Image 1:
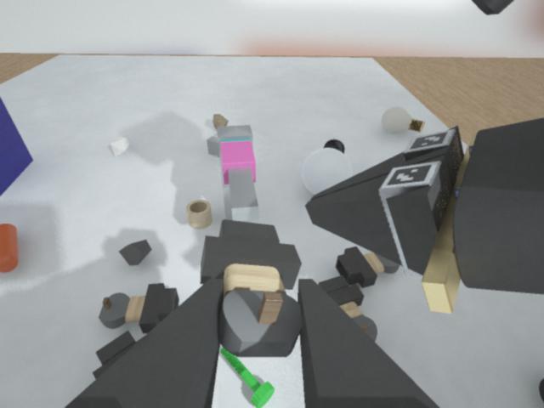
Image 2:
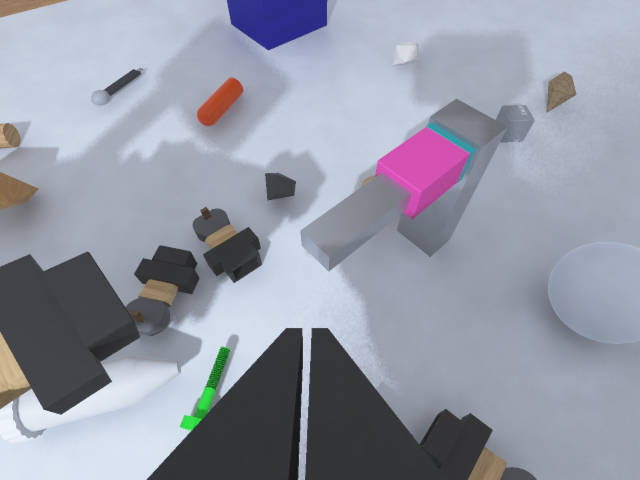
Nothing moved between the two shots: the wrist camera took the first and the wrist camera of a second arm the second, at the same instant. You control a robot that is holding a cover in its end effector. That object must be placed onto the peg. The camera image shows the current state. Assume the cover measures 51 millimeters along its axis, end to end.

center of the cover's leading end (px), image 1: [245, 238]
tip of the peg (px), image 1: [245, 214]
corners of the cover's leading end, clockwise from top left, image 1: [222, 218], [275, 224], [266, 256], [215, 251]
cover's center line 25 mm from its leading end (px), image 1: [253, 281]
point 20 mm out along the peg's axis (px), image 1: [248, 236]
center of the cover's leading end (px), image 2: [115, 295]
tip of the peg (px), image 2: [314, 251]
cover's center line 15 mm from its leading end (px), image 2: [48, 331]
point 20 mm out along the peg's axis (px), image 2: [274, 281]
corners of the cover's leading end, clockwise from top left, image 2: [87, 249], [134, 320], [141, 338], [100, 275]
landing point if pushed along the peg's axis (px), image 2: [303, 174]
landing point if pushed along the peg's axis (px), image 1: [235, 160]
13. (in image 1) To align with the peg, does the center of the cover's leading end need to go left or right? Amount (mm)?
1.7 mm right
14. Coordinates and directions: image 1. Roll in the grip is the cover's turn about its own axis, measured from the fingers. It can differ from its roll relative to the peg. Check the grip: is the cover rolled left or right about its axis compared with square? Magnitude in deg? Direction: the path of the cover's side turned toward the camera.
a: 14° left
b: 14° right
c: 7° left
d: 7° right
b
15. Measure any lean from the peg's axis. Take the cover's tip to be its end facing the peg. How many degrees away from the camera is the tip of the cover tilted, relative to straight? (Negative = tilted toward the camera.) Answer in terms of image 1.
10°
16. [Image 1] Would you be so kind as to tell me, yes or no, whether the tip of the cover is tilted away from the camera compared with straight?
Yes
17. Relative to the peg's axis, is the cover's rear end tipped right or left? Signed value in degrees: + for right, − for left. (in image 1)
2
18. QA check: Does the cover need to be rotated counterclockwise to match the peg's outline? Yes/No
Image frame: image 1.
Yes
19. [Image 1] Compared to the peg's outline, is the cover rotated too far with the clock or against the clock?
with
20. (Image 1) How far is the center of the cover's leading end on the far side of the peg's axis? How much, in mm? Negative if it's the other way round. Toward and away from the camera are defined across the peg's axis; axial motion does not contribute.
-39.2
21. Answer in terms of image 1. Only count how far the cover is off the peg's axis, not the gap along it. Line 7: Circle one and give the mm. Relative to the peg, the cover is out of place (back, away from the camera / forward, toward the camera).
Forward, toward the camera, 39.2 mm
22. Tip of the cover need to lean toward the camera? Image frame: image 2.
Yes
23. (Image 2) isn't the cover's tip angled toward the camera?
no
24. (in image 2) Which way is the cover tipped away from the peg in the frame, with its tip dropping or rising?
dropping
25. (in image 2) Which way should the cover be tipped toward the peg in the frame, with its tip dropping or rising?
rising
